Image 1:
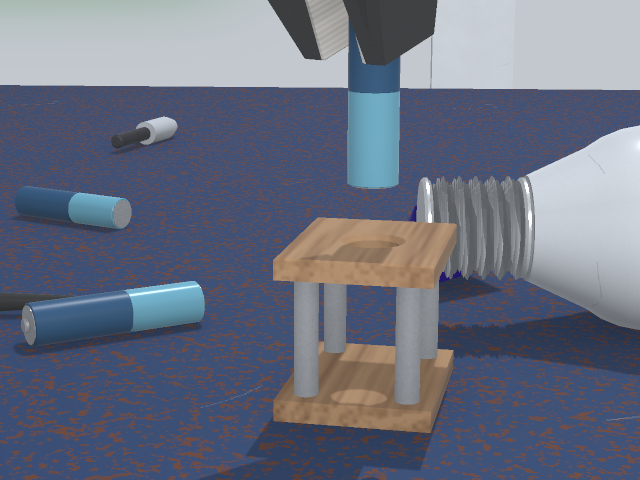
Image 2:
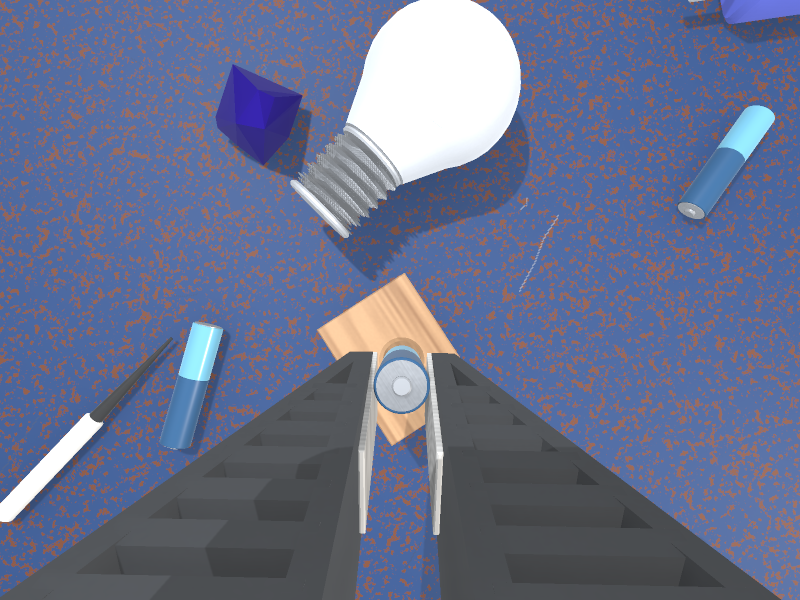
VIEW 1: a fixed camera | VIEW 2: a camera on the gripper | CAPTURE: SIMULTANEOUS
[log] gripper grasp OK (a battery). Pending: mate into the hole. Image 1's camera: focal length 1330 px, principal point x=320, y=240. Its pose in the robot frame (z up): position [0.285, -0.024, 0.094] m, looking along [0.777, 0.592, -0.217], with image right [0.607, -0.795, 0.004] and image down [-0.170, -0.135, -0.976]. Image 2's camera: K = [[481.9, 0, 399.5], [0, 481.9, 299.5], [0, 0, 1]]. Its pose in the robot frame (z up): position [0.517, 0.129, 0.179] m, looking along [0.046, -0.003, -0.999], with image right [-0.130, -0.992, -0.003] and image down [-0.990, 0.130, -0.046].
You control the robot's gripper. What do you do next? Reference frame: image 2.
It's lined up and straight, so push it straight in.
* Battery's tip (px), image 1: x=372, y=184
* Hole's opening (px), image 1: x=373, y=240
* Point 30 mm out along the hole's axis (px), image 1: x=375, y=96
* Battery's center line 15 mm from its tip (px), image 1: x=373, y=111
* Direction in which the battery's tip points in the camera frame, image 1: [0.00, 0.98, 0.22]
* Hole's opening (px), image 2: x=401, y=360
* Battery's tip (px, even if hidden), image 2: x=401, y=364
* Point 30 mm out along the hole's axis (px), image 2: x=401, y=369
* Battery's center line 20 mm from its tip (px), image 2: x=401, y=372
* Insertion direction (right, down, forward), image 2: [0.00, 0.05, 1.00]
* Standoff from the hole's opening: 11.8 mm
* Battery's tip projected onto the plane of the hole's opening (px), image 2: x=401, y=361
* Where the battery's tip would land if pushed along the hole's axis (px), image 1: x=372, y=241
